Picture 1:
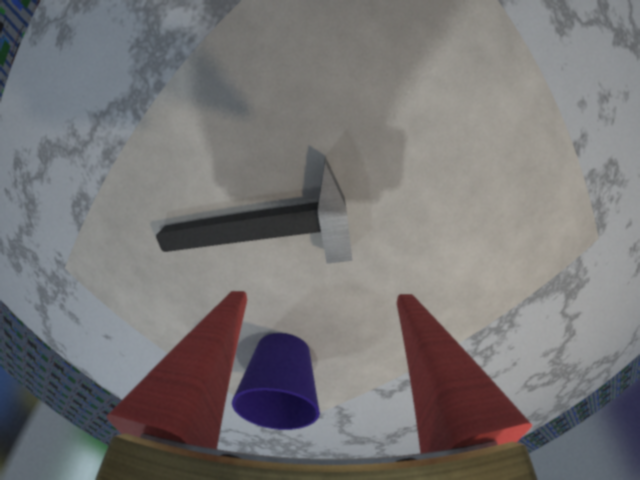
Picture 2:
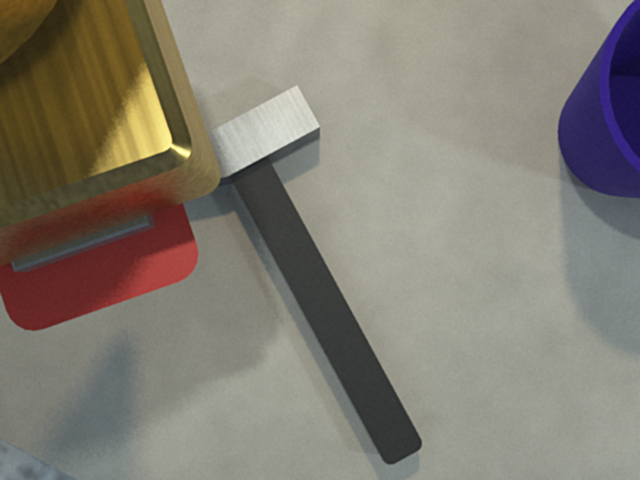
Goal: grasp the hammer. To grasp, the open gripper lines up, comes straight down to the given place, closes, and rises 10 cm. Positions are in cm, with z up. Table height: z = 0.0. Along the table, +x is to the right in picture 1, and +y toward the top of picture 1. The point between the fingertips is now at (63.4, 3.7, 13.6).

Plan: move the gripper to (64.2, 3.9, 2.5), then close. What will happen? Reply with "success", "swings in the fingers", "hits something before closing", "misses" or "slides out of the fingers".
misses
